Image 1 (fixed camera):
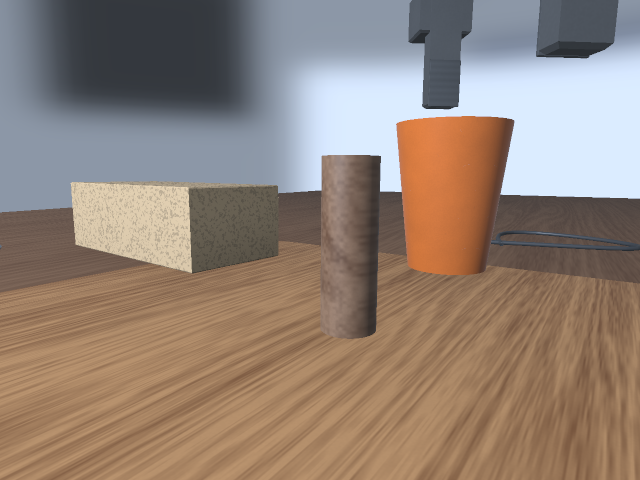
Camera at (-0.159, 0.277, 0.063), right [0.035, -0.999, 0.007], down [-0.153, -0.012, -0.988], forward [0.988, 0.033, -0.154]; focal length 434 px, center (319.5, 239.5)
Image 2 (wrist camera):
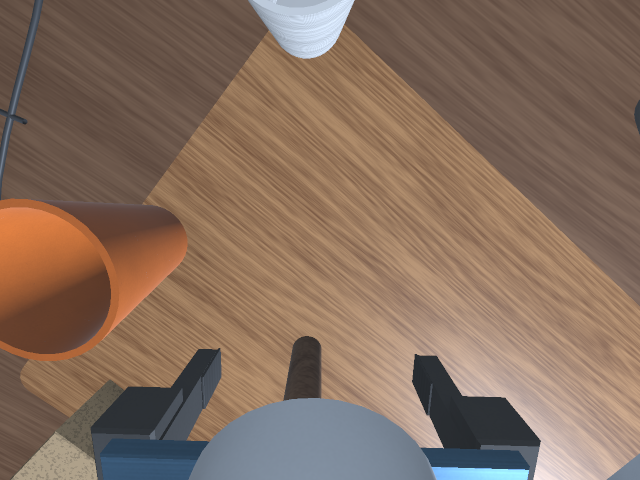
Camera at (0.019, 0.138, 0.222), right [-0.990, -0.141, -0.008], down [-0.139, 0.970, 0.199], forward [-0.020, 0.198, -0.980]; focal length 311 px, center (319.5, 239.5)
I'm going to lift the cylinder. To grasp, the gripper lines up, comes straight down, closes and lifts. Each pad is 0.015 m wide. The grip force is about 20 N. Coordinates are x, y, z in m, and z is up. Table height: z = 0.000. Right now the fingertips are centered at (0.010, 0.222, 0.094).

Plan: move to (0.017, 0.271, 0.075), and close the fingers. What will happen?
The fingers miss it, and close on air.

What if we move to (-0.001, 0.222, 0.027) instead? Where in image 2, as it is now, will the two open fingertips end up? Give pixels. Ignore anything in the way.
(269, 305) and (400, 309)

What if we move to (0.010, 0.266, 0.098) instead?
(211, 450) and (397, 456)

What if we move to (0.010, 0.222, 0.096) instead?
(220, 364) and (414, 370)

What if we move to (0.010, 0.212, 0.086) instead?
(228, 333) and (412, 338)
